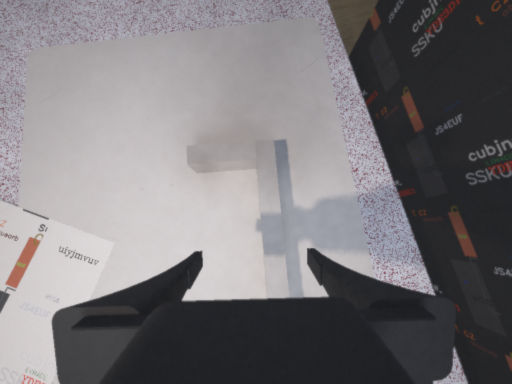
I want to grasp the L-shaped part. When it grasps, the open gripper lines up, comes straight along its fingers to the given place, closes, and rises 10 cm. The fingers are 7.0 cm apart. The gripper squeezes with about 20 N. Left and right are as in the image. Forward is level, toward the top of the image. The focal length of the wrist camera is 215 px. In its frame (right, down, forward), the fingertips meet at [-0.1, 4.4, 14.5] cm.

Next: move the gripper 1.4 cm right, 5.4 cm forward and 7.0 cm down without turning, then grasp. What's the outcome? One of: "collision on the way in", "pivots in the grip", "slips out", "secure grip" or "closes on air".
secure grip
